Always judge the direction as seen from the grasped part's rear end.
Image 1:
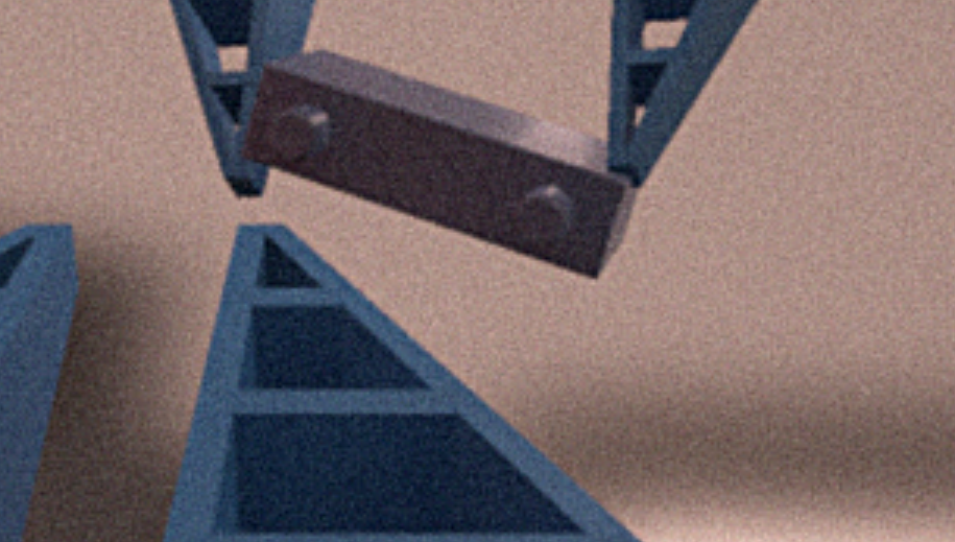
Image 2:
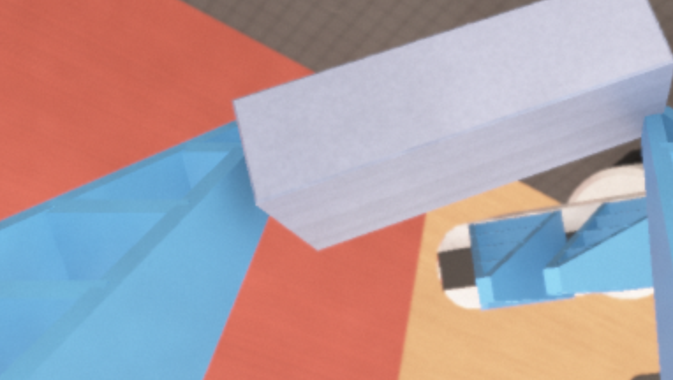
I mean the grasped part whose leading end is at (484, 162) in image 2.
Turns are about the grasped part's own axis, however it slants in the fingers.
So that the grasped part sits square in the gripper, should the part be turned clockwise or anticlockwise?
clockwise
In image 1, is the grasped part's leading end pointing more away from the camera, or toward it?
toward
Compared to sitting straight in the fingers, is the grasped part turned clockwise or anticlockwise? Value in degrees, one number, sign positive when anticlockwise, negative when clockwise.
20
